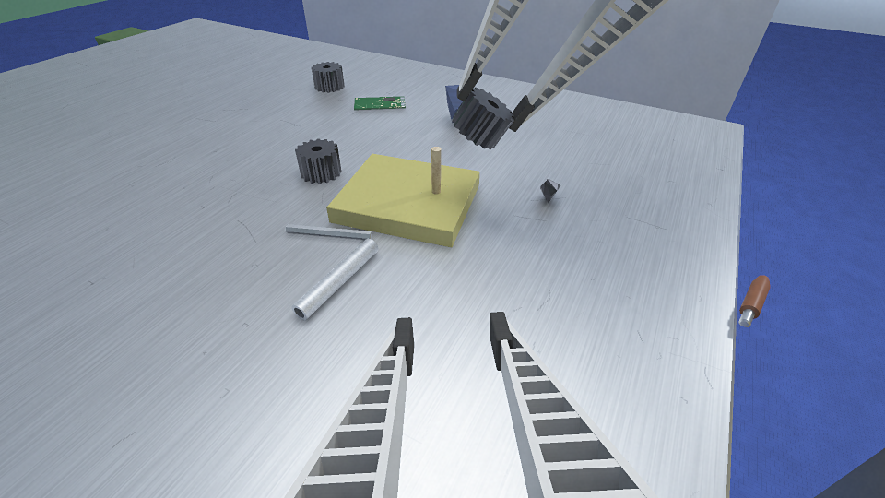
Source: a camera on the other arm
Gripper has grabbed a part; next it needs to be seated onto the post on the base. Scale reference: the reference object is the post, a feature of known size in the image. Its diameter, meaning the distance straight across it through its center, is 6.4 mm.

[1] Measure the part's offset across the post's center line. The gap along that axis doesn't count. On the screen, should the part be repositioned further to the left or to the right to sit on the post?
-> It should be repositioned further to the left.
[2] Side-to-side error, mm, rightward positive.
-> 23.4 mm
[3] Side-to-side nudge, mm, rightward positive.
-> -23.4 mm
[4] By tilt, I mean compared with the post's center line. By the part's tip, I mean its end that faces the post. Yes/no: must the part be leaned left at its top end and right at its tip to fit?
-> yes
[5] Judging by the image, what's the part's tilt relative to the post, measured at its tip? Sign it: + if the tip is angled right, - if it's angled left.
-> -30°
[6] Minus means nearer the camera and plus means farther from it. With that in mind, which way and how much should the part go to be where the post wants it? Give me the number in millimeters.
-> +2.1 mm
